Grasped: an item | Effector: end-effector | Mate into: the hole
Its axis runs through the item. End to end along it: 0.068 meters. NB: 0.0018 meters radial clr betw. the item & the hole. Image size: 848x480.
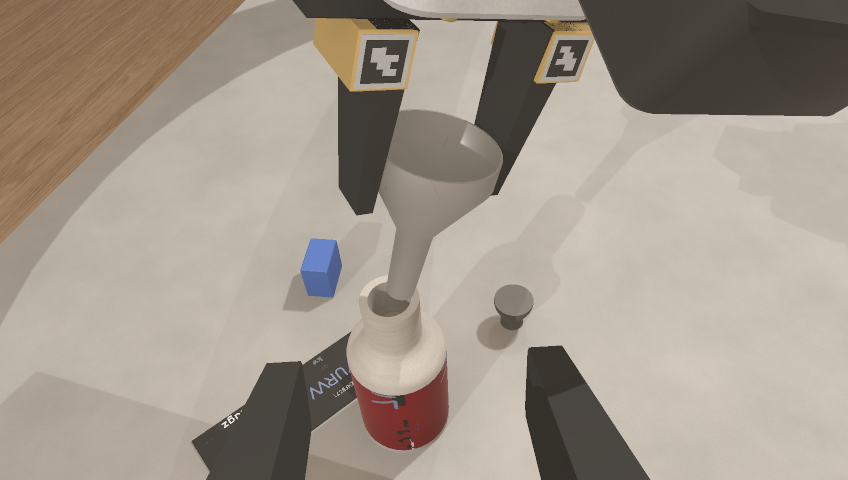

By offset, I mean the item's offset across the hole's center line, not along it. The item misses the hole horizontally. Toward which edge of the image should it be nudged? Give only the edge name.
left
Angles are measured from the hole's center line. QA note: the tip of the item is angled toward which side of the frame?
Left
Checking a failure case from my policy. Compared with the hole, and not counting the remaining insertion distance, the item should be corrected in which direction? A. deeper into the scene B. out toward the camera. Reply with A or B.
A
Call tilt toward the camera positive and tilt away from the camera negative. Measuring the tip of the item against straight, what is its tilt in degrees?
+7°
